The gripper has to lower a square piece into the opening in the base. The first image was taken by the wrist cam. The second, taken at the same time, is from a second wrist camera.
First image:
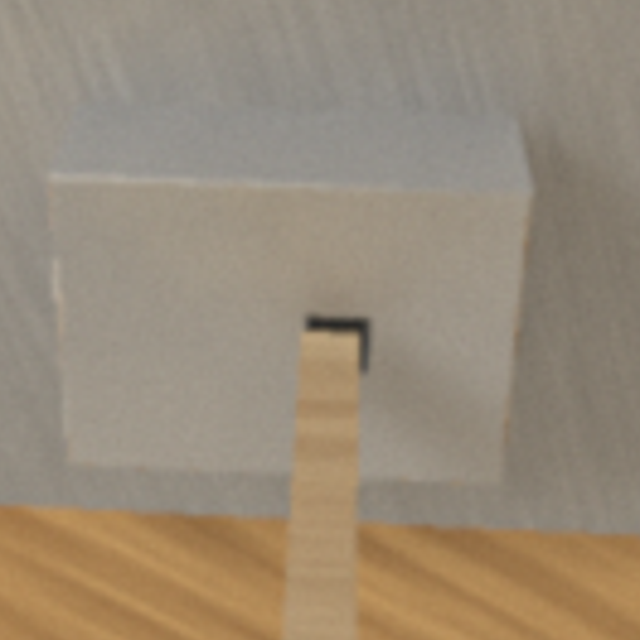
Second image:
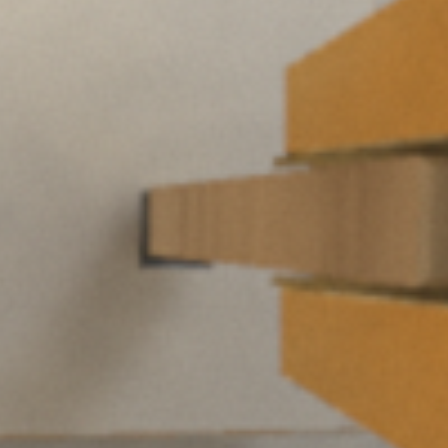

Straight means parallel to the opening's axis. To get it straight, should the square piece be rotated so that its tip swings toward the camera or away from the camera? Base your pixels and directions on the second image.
Toward the camera

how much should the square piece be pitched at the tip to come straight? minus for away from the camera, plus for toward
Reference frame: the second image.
+10°
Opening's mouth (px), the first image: (337, 344)
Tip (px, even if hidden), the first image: (329, 351)
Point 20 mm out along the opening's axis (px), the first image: (334, 439)
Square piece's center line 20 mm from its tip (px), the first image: (325, 470)
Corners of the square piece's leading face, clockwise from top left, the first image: (305, 332), (355, 334), (353, 369), (304, 367)
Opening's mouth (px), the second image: (176, 229)
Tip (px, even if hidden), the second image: (183, 220)
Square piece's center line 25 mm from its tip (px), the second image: (251, 221)
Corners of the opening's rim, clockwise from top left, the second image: (140, 191), (213, 191), (212, 267), (139, 267)
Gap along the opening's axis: 2 mm
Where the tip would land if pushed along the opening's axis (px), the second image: (176, 220)
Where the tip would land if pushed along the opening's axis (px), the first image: (329, 344)
